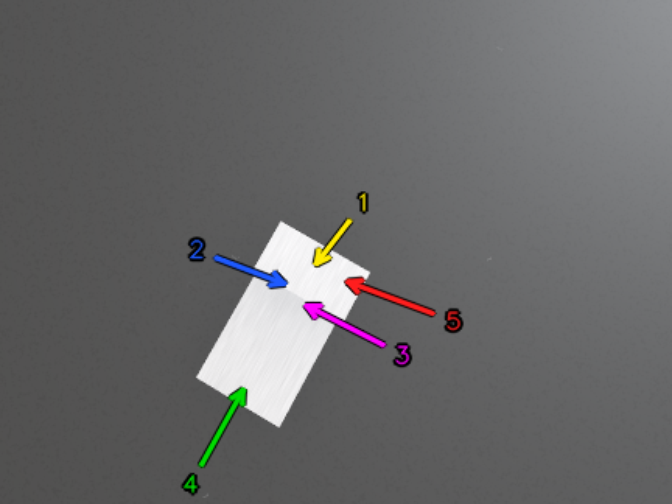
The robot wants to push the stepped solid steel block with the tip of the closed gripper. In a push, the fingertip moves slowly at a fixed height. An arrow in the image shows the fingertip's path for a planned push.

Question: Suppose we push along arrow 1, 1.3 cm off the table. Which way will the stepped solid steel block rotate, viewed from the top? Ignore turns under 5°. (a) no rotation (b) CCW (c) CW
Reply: a
